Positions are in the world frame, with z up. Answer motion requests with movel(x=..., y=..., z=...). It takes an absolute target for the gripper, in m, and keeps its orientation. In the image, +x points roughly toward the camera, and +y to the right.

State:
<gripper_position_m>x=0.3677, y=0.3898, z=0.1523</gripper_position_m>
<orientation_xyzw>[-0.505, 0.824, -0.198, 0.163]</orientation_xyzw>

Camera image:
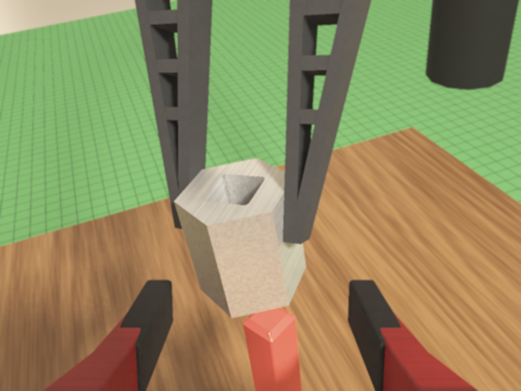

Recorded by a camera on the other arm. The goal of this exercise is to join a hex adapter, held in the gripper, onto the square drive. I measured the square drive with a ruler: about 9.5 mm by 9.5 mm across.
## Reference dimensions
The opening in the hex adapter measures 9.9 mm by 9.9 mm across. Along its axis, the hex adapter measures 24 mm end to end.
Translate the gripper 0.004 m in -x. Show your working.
Now at x=0.3677, y=0.3898, z=0.1523
Move by x=-0.0040, y=0.0000, z=0.0000
x: 0.3677 - 0.0040 = 0.3637
y: 0.3898 + 0.0000 = 0.3898
z: 0.1523 + 0.0000 = 0.1523
Answer: movel(x=0.3637, y=0.3898, z=0.1523)
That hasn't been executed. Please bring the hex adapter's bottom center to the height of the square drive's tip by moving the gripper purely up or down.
movel(x=0.3677, y=0.3898, z=0.1373)
